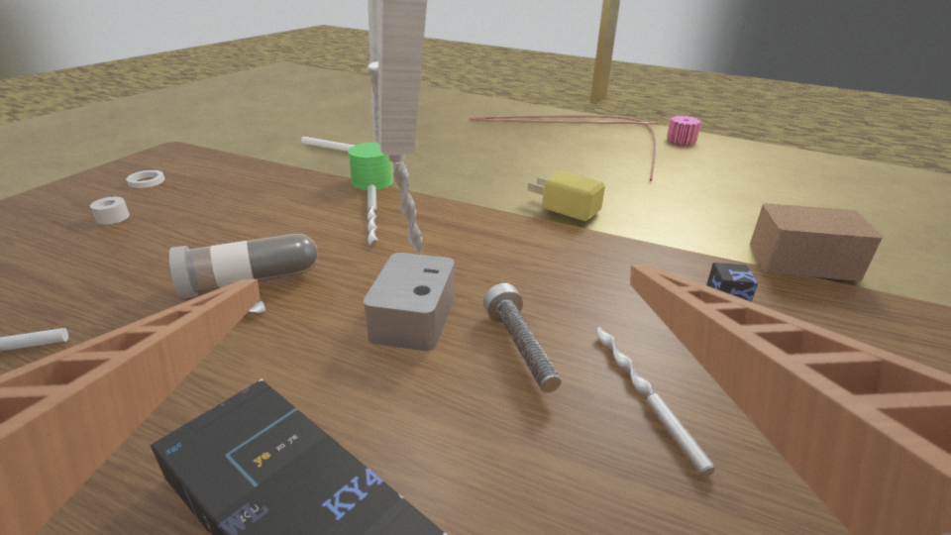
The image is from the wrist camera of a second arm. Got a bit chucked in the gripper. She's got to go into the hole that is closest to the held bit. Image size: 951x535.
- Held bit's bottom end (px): (417, 248)
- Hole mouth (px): (421, 290)
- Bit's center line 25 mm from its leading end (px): (407, 204)
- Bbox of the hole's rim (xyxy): [413, 285, 430, 295]
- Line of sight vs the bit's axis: 51 degrees
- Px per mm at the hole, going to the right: 2.1
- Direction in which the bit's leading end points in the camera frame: [0.10, 0.73, 0.67]
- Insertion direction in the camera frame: [-0.02, 0.85, 0.53]
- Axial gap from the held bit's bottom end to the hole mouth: 23.6 mm
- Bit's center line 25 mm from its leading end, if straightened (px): (414, 198)
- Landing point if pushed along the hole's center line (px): (419, 291)
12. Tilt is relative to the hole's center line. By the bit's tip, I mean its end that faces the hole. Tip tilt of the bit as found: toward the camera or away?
As found, the tip is tilted 10° away from the camera.
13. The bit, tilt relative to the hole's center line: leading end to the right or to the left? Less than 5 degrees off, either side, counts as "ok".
Right
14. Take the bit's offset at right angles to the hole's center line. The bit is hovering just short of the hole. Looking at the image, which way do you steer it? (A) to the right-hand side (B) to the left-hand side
A
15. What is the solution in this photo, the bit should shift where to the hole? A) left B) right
B
